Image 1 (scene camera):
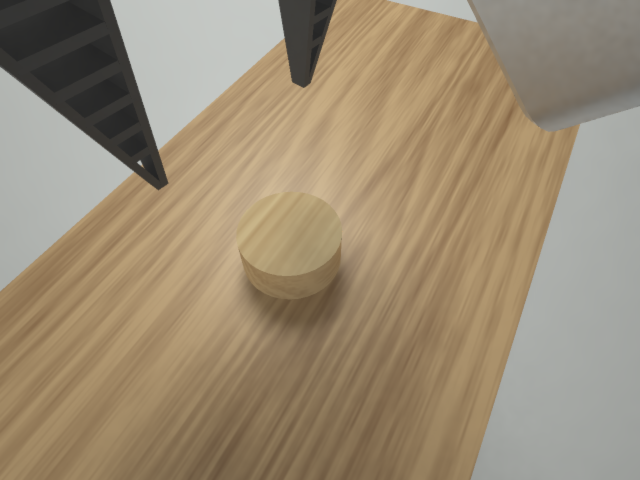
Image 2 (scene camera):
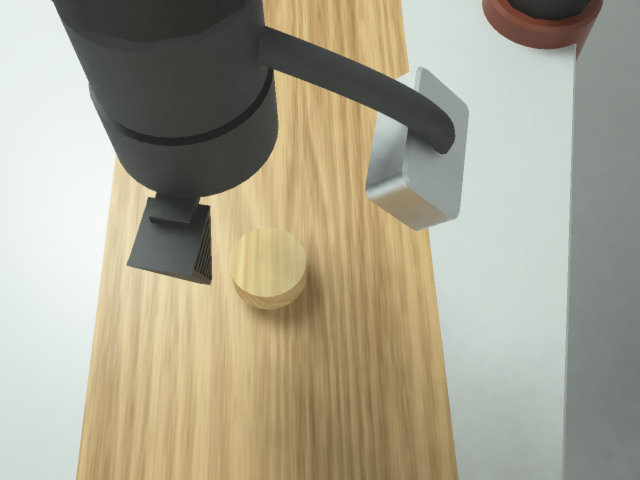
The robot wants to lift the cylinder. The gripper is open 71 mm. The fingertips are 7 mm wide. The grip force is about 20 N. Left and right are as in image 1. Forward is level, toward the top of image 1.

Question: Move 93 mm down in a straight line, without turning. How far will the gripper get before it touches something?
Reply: About 67 mm
